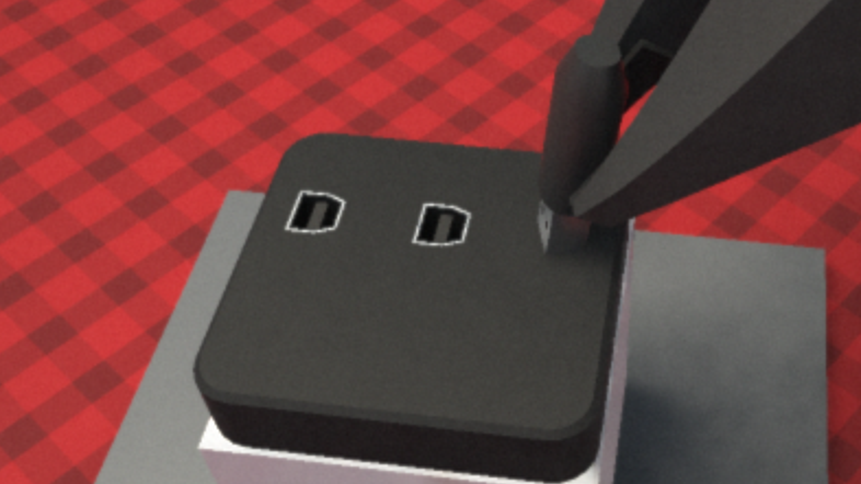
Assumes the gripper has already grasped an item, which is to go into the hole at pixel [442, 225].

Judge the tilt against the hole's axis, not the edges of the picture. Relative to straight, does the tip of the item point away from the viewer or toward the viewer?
away
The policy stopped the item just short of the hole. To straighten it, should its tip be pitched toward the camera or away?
Its tip should be pitched toward the camera.
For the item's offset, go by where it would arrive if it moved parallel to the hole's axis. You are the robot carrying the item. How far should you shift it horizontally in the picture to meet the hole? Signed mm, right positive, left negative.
-20.7 mm
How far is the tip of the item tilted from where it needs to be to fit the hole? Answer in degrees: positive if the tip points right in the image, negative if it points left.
-8°
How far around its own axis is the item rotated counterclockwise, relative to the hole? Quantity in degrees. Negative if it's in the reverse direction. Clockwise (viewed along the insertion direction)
19
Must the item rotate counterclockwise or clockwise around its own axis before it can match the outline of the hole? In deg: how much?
19 degrees clockwise
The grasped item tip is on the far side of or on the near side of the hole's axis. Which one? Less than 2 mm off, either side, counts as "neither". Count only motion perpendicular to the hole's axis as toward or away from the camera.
near side
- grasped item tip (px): (561, 236)
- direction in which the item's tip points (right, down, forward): [-0.13, 0.63, 0.77]
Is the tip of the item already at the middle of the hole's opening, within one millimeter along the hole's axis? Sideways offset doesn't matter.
yes
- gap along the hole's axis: 0.7 mm
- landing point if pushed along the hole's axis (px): (561, 239)
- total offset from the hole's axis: 21.4 mm
